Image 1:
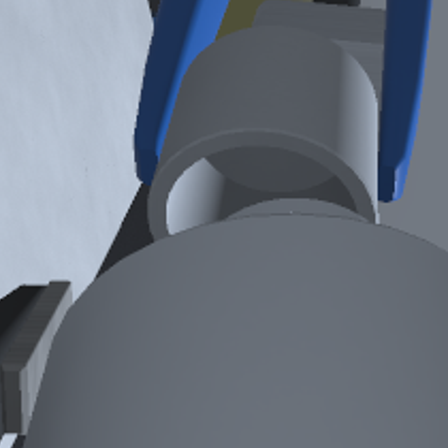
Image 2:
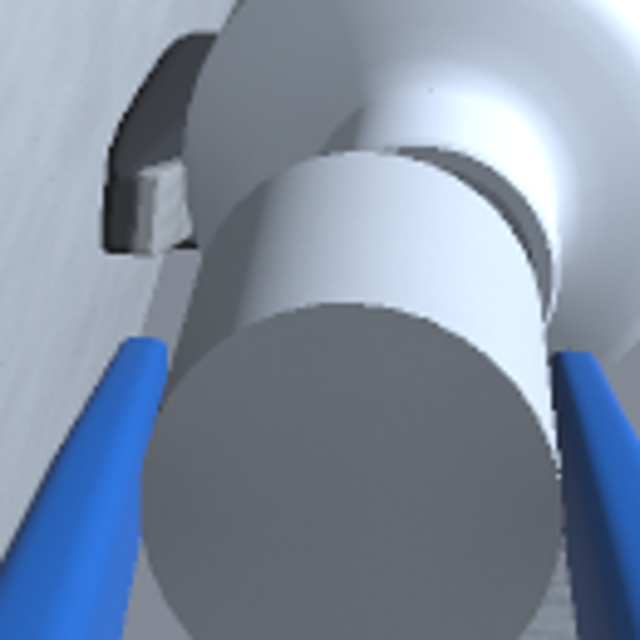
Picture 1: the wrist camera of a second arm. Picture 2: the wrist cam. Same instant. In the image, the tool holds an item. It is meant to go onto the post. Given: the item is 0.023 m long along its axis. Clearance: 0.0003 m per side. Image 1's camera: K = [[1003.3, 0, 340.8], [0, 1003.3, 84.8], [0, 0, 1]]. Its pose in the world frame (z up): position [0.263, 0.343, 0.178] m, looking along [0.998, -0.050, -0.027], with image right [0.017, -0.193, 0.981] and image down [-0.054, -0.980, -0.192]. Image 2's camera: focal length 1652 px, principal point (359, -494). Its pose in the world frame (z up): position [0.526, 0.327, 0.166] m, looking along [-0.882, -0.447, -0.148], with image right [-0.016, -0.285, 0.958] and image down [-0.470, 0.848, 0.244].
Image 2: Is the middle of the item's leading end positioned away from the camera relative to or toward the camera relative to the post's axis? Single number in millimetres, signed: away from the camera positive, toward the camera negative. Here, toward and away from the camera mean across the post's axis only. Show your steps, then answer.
Image 2: leading end at (365, 320), post at (423, 271)
Image 1: leading end at (262, 222), post at (295, 270)
Let g be the gap along the axis, d the offset away from image 2's camera, and s the offset to the right in image 2
s ≈ -4.0 mm
In image 2 it looks 4.2 mm out along the axis: 0.47 g + 0.88 d + 0.02 s = 4.2
In image 1 it looks 5.5 mm out along the axis: 0.71 g + 0.7 d + 0.08 s = 5.5
Solving: g = 7.2 mm, d = 1.0 mm
So: 1.0
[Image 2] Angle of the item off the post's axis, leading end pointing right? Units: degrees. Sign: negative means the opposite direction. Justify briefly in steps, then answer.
Leading end at (365, 320)
20 mm back along its center line: (352, 481)
If it were straight, that would be at (336, 483)
The difference has a component of 14.9 px right
At about 15.09 px/mm, that's 14.9 / 15.09 = 1.0 mm
Its back end leans asin(1.0 / 20) = 3° that way, so its leading end points left
So: -3
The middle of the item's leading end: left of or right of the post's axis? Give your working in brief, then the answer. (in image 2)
Leading end at (365, 320), post at (423, 271)
Gap along the axis ≈ 7.4 mm
Pushed straight on, it lands at (374, 272)
Its miss has a component of 48.7 px left
Scale that way ≈ 12.12 px/mm
Offset = 48.7 / 12.12 = 4.0 mm
So: left
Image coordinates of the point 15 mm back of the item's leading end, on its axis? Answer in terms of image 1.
(272, 146)
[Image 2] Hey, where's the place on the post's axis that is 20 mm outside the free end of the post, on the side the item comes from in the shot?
(406, 416)
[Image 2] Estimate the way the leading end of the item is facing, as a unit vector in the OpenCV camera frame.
[0.05, -0.04, 1.00]
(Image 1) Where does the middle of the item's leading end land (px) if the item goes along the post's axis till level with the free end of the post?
(259, 267)
